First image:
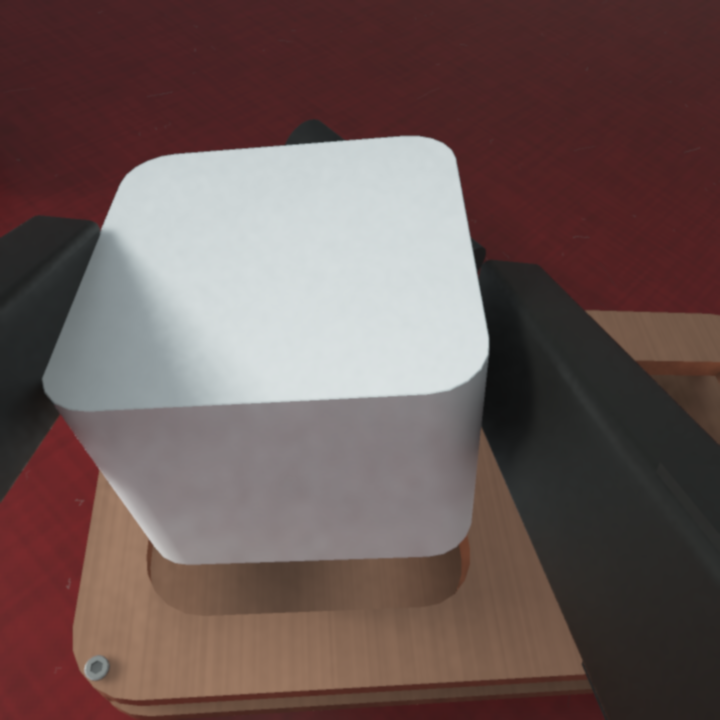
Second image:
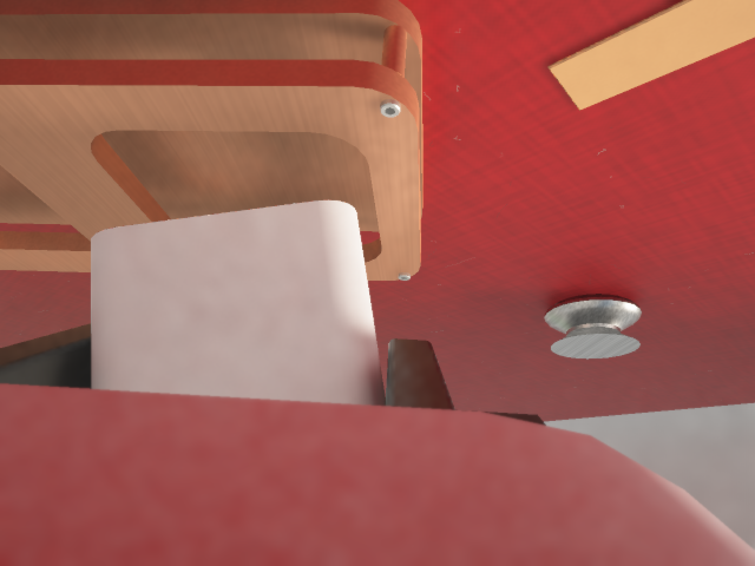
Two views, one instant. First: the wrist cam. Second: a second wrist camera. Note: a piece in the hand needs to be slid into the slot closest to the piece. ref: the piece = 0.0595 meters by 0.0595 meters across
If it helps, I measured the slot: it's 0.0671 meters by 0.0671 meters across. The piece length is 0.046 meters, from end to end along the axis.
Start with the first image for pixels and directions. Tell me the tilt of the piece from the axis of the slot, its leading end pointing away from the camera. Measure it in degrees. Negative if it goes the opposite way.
-4
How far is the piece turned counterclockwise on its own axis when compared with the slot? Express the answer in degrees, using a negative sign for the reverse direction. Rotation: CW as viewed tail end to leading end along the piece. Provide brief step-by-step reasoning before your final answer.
Across its leading end, its midline runs from x=174, y=430 to x=459, y=416
Matched to the slot, that would run from x=172, y=439 to x=457, y=406
So it's rolled about 5° clockwise
Final answer: -5
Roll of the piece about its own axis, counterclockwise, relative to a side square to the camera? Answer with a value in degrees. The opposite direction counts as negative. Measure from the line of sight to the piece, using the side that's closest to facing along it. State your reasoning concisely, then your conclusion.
Across its leading end, its midline runs from x=174, y=430 to x=459, y=416
Square to the camera, that would run from x=171, y=456 to x=452, y=391
So it's rolled about 13° clockwise
Final answer: -13
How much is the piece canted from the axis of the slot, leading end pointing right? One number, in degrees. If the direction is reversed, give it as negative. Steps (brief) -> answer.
Leading end at x=314, y=423
30 mm back along its center line: x=291, y=321
If it were straight, that would be at x=328, y=334
The difference has a component of 39.3 px left
At about 5.86 px/mm, that's 39.3 / 5.86 = 6.7 mm
Its tail end leans asin(6.7 / 30) = 13° that way, so its leading end points right
Final answer: 13
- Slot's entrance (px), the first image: x=310, y=457
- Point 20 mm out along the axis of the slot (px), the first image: x=317, y=412
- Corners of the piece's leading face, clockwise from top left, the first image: x=197, y=328, x=446, y=313, x=477, y=555, x=143, y=566
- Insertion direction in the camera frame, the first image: [-0.13, 0.59, 0.80]
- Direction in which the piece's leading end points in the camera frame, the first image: [0.09, 0.66, 0.75]
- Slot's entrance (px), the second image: x=255, y=209
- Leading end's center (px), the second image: x=248, y=261
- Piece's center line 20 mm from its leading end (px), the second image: x=254, y=334
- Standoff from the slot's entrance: 16.0 mm
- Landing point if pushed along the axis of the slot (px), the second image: x=256, y=209
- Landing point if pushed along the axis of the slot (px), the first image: x=308, y=458
